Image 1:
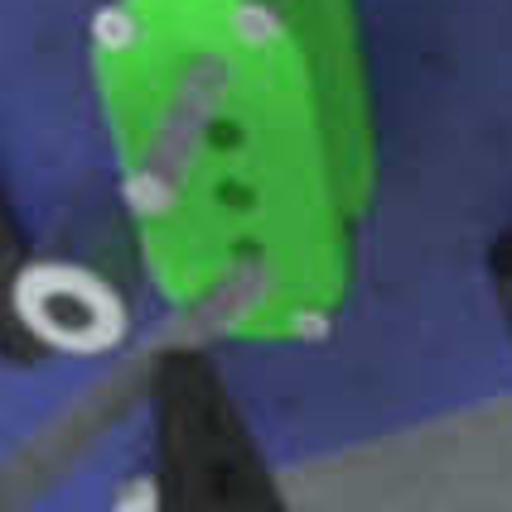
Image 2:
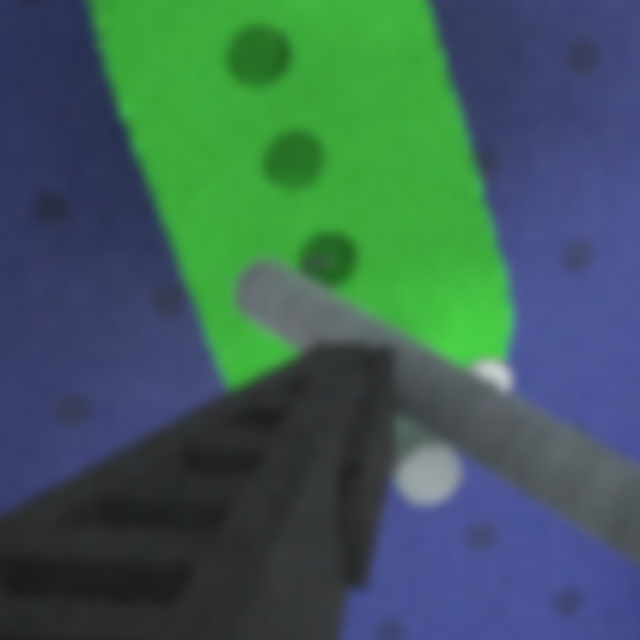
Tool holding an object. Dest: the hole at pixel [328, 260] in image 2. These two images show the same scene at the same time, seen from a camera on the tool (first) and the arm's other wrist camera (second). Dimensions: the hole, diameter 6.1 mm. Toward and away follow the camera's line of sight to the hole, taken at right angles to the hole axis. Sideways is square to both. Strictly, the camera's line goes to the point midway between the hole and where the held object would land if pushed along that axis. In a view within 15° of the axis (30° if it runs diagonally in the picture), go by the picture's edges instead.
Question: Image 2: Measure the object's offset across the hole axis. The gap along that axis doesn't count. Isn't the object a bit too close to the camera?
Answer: Yes

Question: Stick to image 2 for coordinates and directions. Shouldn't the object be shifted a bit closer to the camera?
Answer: No

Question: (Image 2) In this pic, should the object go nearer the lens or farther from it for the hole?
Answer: Farther

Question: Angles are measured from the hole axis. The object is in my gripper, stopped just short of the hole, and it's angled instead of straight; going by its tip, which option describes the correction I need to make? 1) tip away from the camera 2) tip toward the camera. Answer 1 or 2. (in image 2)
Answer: 1

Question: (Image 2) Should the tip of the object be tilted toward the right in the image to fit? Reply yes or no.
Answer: yes

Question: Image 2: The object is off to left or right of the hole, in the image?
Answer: Left
